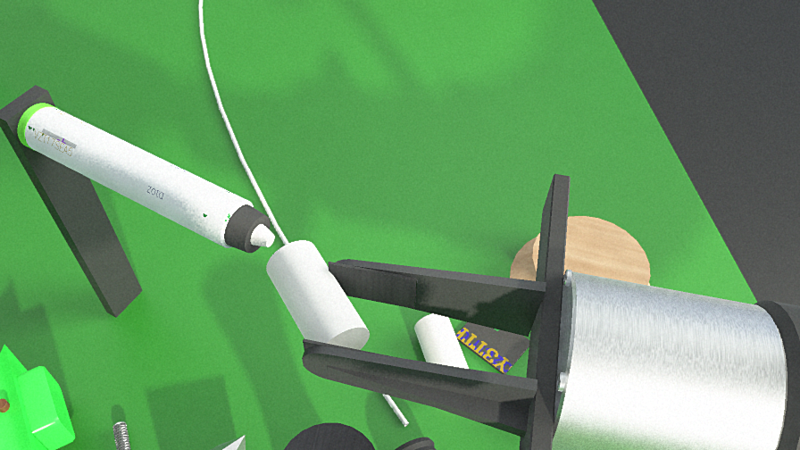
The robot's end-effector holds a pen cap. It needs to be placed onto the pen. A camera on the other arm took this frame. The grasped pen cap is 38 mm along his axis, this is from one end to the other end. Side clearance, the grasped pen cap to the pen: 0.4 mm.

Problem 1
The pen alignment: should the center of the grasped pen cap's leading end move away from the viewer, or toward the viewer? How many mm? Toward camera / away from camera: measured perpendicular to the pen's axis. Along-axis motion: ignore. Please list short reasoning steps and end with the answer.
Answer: Leading end at (291,259), pen at (270,240)
Gap along the axis ≈ 7.7 mm
Pushed straight on, it lands at (272,249)
Its miss has a component of 5.9 px away from the viewer
Scale that way ≈ 1.28 px/mm
Offset = 5.9 / 1.28 = 4.6 mm
So: Toward, 4.6 mm
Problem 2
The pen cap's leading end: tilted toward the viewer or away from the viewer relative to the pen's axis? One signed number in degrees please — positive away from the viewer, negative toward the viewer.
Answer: 16
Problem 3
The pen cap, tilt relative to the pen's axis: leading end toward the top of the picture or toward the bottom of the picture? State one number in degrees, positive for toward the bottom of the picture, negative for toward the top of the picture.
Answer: -26
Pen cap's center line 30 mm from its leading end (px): (331,326)
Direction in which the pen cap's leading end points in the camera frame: [-0.51, -0.68, 0.53]
